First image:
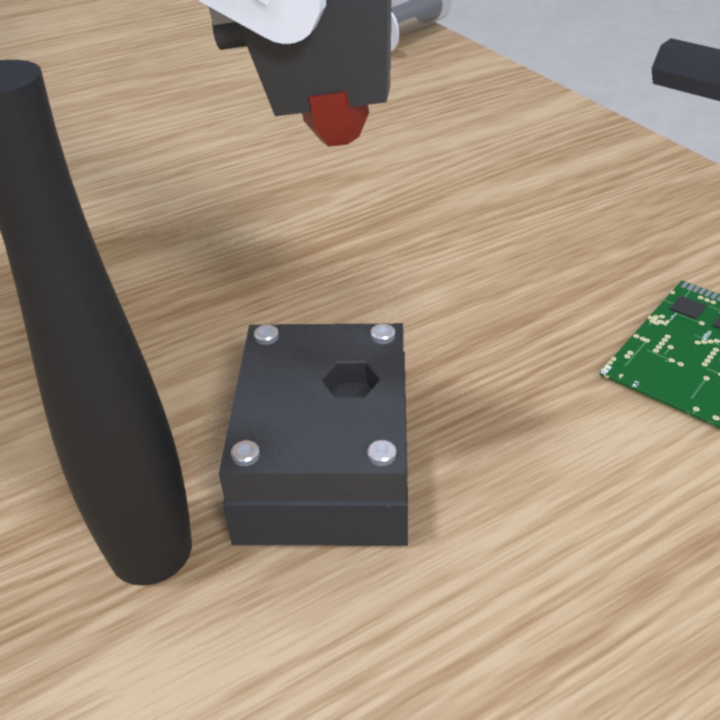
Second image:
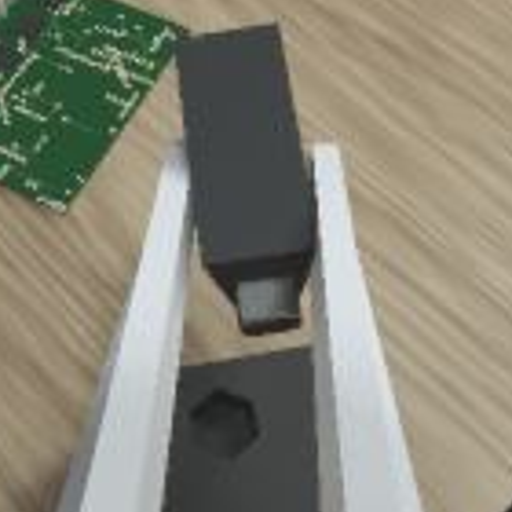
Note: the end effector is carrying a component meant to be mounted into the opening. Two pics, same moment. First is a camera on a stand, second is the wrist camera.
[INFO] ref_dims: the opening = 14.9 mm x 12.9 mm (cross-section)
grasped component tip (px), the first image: (340, 139)
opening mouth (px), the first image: (350, 378)
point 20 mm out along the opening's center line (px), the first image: (347, 316)
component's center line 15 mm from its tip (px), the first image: (326, 61)
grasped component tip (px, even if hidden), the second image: (259, 255)
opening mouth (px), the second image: (223, 423)
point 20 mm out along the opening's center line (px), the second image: (223, 386)
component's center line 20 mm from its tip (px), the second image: (252, 206)
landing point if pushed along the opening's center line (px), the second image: (251, 414)
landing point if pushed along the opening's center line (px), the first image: (353, 395)

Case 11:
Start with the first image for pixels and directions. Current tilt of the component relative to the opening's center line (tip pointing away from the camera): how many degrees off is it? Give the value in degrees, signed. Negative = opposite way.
-7

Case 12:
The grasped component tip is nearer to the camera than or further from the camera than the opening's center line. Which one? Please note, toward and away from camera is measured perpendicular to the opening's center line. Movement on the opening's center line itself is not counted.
nearer

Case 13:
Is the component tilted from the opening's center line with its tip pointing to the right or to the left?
right

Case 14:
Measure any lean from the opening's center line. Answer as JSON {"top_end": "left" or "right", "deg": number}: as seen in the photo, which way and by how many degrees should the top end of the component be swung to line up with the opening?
{"top_end": "right", "deg": 7}
